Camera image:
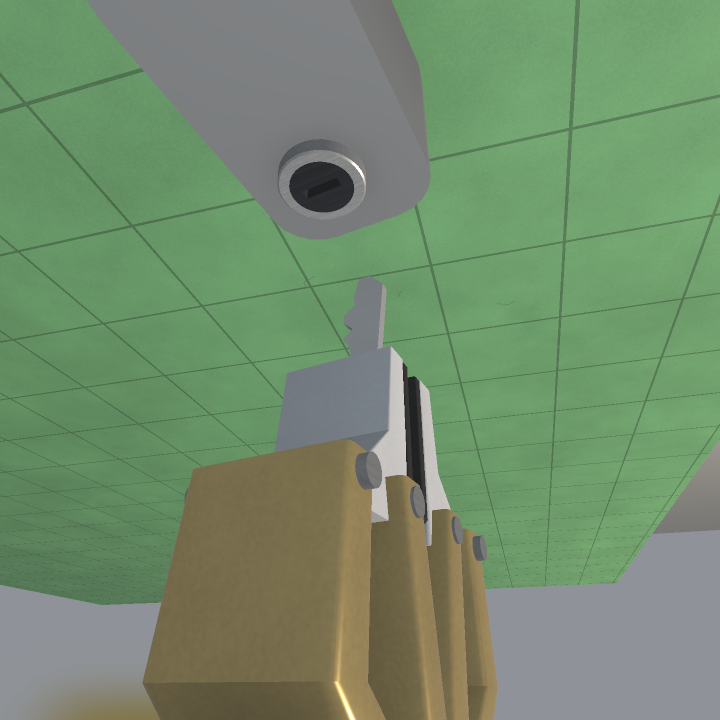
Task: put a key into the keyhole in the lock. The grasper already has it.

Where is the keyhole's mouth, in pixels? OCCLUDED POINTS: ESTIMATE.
(321, 188)

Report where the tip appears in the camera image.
(366, 280)

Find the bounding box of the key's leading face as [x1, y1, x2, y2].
[359, 275, 374, 284]

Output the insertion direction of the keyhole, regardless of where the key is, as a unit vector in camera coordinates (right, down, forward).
[0.00, -0.86, 0.51]

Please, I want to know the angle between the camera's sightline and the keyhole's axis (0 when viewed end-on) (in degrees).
42°

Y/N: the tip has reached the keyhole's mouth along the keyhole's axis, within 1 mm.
No

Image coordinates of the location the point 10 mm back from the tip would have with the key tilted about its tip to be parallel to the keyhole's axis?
(367, 318)

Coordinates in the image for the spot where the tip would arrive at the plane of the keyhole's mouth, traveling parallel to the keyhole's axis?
(366, 205)

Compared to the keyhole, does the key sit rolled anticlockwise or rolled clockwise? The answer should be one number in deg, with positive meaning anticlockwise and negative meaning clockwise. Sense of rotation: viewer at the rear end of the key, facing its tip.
0

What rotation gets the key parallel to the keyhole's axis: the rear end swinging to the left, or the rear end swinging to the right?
Right

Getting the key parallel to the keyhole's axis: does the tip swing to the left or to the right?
Left

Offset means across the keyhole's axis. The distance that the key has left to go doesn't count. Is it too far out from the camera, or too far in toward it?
Too far out from the camera, 5 mm.

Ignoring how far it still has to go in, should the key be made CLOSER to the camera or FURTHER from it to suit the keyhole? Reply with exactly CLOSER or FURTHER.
CLOSER
